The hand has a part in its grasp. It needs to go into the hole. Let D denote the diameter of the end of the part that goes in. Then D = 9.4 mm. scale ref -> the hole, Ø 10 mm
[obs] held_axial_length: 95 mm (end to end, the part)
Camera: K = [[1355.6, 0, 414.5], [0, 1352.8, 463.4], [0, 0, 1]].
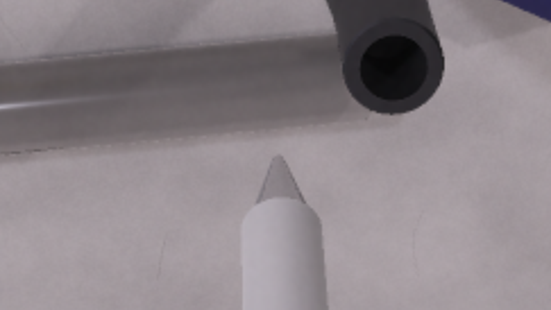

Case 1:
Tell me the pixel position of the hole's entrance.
(393, 68)
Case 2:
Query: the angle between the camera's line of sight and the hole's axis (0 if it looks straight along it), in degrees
24
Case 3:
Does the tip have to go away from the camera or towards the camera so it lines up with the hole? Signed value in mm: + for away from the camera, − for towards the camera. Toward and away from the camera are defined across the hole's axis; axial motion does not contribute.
-10.9
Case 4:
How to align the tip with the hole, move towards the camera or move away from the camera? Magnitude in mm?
10.9 mm towards
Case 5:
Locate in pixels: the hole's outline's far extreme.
(397, 100)
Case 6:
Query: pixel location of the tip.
(278, 160)
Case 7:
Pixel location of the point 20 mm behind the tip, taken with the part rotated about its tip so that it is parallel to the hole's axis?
(282, 228)
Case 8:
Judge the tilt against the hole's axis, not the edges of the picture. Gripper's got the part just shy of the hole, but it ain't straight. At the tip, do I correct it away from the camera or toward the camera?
Away
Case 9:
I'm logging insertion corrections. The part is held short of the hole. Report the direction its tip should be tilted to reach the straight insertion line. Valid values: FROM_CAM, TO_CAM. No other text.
FROM_CAM
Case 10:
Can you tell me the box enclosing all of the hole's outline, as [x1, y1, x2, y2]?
[360, 35, 427, 100]
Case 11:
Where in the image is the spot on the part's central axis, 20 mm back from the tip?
(282, 246)
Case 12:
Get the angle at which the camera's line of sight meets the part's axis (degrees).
36
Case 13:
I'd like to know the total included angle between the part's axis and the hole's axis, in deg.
9
